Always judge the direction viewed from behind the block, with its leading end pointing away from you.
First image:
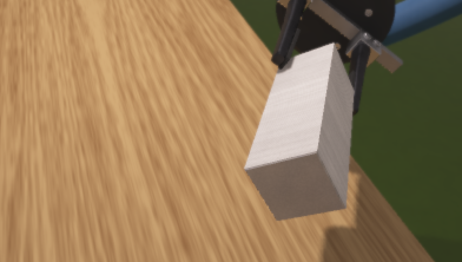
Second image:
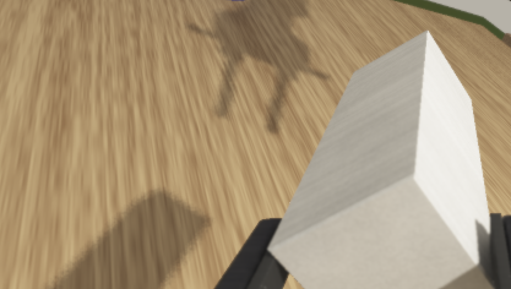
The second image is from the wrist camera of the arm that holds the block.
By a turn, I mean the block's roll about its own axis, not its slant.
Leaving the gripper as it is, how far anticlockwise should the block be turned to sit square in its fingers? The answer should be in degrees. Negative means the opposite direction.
-29
